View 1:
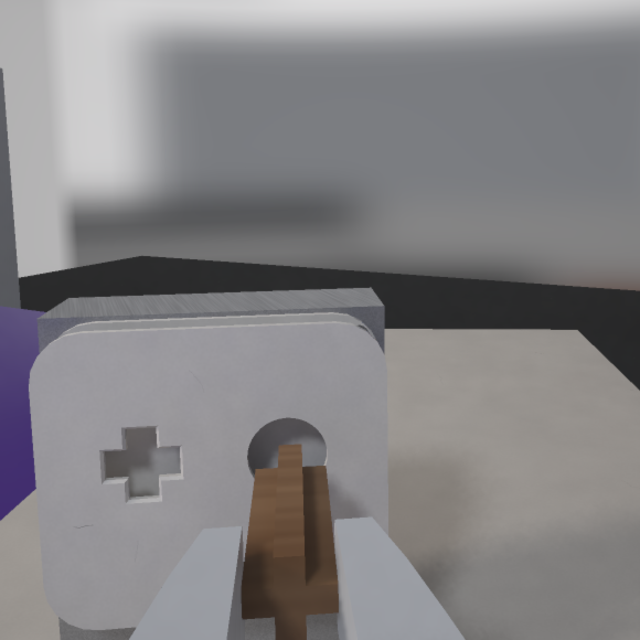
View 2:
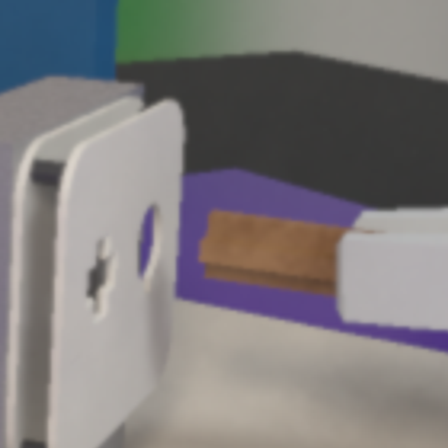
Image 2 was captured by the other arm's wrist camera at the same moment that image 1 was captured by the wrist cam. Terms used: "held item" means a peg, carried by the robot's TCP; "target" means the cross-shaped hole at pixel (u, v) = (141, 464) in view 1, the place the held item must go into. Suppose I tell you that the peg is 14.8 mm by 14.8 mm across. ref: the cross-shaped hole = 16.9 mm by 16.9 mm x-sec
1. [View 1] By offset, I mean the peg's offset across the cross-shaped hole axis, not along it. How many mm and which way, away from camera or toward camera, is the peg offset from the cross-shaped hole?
9.2 mm toward the camera.
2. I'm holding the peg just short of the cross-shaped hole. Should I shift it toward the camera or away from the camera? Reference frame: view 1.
I should shift it away from the camera.
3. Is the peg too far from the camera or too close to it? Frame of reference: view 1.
Too close to the camera, by 9.2 mm.
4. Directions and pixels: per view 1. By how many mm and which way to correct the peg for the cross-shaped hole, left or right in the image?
32.4 mm left
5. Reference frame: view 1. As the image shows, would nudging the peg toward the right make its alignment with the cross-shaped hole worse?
Yes
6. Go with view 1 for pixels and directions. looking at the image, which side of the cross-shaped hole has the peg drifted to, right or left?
right
